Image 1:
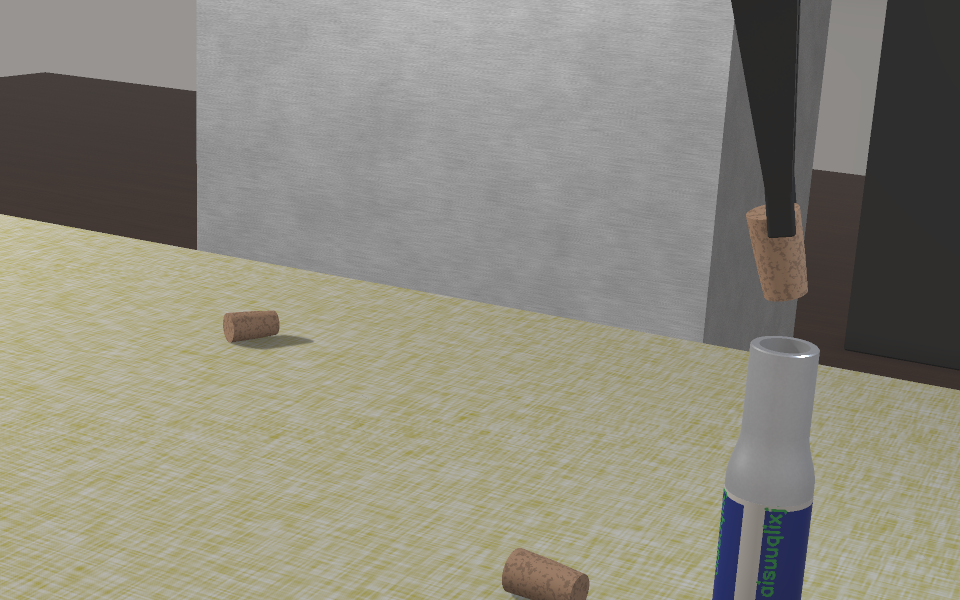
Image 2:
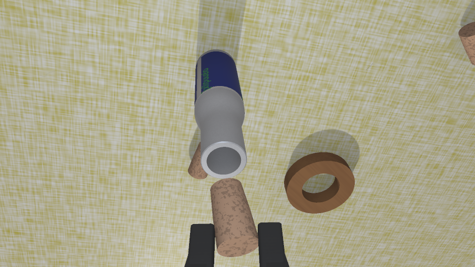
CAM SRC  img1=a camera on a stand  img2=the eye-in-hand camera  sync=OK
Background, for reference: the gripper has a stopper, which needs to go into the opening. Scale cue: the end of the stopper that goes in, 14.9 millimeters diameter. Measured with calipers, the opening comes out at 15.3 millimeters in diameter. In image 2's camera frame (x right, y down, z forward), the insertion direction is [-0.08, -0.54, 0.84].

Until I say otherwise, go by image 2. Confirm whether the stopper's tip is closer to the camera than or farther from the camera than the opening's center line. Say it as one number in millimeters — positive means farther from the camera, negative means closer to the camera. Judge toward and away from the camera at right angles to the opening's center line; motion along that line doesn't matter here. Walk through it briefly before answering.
Image 2: leading end at x=226, y=187, opening at x=223, y=161
Image 1: leading end at x=785, y=293, opening at x=785, y=345
Let g be the gap along the axis, d the offset away from image 2's camera, and s the offset to the right in image 2
s ≈ -0.1 mm
In image 2 it looks 10.9 mm out along the axis: 0.6 g + 0.8 d = 10.9
In image 1 it looks 15.6 mm out along the axis: 0.96 g - 0.01 d - 0.28 s = 15.6
Solving: g = 16.2 mm, d = 1.4 mm
Answer: 1.4

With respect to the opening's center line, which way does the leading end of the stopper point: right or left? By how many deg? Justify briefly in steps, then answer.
Leading end at x=226, y=187
20 mm back along its center line: x=235, y=231
If it were straight, that would be at x=229, y=224
The difference has a component of 5.5 px right
At about 2.72 px/mm, that's 5.5 / 2.72 = 2.0 mm
Its tail end leans asin(2.0 / 20) = 6° that way, so its leading end points left
Answer: Left, 6°

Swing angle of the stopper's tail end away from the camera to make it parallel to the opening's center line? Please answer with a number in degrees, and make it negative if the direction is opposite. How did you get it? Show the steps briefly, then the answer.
Leading end at x=226, y=187
20 mm back along its center line: x=235, y=231
If it were straight, that would be at x=229, y=224
The difference has a component of 9.5 px farther from the camera
At about 1.91 px/mm, that's 9.5 / 1.91 = 5.0 mm
Its tail end leans asin(5.0 / 20) = 14° that way, so its leading end points closer to the camera
Answer: -14
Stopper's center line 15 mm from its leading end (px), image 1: x=778, y=246
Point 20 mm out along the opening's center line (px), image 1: x=792, y=281
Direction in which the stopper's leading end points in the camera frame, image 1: [0.21, 0.93, 0.31]
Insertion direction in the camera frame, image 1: [-0.05, 0.96, 0.27]
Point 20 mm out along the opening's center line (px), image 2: x=226, y=191
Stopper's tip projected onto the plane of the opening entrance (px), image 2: x=224, y=163
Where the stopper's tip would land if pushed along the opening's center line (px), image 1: x=780, y=345

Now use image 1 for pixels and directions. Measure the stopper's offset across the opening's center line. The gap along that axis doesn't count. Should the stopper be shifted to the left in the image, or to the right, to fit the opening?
It should be shifted to the right.

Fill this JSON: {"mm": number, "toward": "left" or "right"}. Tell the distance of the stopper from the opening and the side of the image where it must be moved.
{"mm": 1.5, "toward": "right"}
